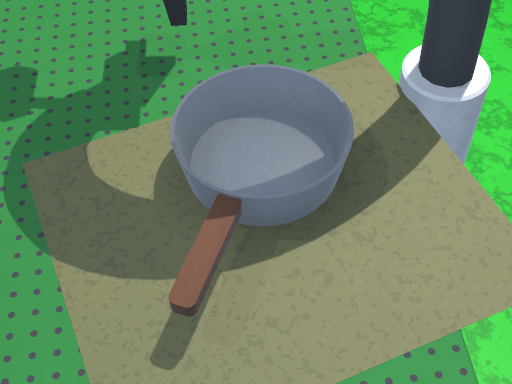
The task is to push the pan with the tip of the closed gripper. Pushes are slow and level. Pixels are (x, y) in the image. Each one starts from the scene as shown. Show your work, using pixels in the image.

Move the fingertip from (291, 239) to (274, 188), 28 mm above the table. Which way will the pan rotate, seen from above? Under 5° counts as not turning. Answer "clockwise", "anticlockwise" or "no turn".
Center of mass: (260, 156)
Looking along the push, its line passes 2 mm right of the center of mass.
That leaves almost no lever to turn it.
Answer: no turn

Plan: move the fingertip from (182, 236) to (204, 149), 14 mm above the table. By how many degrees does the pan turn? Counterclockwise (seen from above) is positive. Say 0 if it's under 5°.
Center of mass: (260, 156)
Looking along the push, its line passes 54 mm left of the center of mass.
Pushing on the left turns it clockwise.
Answer: -35

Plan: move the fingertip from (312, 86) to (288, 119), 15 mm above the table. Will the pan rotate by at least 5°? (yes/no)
Center of mass: (260, 156)
Looking along the push, its line passes 1 mm right of the center of mass.
That leaves almost no lever to turn it.
Answer: no

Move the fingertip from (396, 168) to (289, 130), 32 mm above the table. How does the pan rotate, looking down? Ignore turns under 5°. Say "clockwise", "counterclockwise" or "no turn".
Center of mass: (260, 156)
Looking along the push, its line passes 31 mm right of the center of mass.
Pushing on the right turns it counterclockwise.
Answer: counterclockwise

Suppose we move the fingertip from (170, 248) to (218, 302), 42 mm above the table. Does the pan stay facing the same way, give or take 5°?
Center of mass: (260, 156)
Looking along the push, its line passes 130 mm right of the center of mass.
Pushing on the right turns it counterclockwise.
Answer: No
